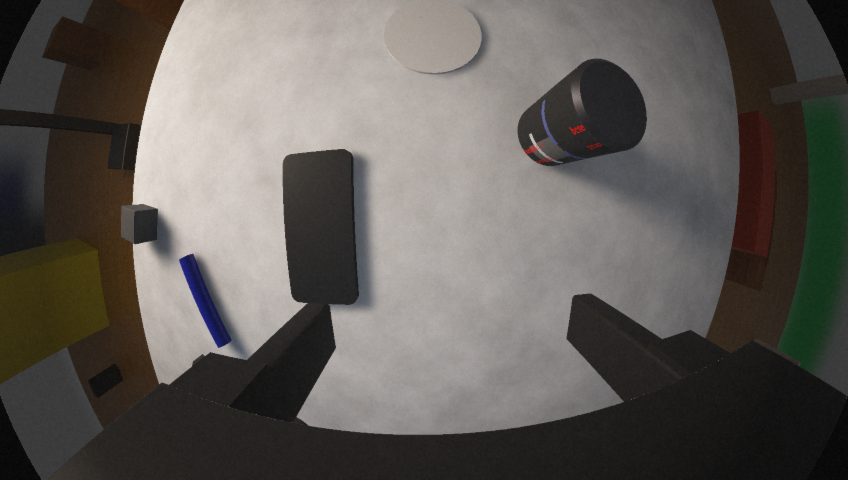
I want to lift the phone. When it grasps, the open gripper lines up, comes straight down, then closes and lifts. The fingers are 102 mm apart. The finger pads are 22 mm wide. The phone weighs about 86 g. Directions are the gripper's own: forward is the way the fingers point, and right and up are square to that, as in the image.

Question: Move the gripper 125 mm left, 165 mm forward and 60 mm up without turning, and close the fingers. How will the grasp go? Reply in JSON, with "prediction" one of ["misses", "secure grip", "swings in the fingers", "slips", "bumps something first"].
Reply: {"prediction": "secure grip"}
